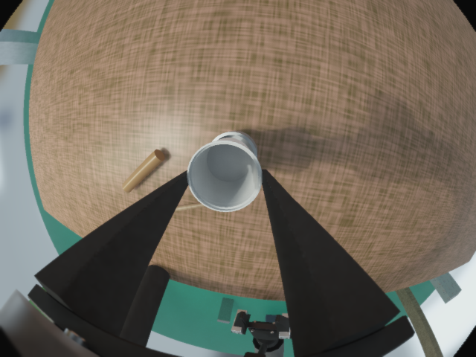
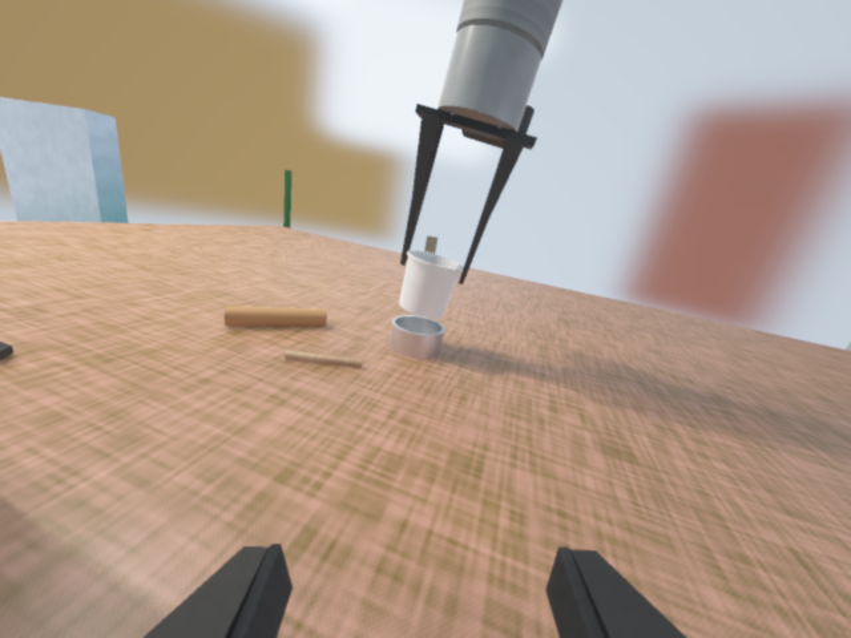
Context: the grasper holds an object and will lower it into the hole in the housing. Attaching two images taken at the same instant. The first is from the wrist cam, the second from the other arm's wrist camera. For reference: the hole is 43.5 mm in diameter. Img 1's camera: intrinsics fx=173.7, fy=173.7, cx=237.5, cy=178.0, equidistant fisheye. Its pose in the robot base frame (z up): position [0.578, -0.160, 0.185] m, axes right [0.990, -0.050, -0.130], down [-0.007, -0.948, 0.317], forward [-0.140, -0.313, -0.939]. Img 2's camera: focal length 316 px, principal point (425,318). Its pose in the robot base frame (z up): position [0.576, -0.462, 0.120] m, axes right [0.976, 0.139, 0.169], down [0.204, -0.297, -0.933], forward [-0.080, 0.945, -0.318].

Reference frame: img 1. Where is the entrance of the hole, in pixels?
(231,157)
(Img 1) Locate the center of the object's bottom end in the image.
(228,160)
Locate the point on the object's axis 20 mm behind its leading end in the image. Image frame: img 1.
(227,167)
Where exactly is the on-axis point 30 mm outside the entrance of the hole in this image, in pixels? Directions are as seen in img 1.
(225,164)
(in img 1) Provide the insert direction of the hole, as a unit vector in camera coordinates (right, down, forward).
[0.13, -0.32, 0.94]
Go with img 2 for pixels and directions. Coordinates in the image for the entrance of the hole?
(418,324)
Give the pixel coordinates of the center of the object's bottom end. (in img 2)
(421,308)
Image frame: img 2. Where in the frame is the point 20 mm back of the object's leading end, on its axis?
(427,287)
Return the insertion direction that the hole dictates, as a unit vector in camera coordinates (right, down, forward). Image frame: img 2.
[-0.17, 0.93, 0.32]
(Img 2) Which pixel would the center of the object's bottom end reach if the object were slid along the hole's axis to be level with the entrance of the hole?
(418,324)
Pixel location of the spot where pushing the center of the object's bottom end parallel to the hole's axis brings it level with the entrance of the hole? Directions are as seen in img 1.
(231,157)
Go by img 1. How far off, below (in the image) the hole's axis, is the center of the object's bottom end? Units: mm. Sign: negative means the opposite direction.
0.0
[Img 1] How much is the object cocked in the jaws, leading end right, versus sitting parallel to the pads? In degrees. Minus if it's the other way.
0
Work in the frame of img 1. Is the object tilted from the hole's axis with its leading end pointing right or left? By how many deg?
7 degrees left
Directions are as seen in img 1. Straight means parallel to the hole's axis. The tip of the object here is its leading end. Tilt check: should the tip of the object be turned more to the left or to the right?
right
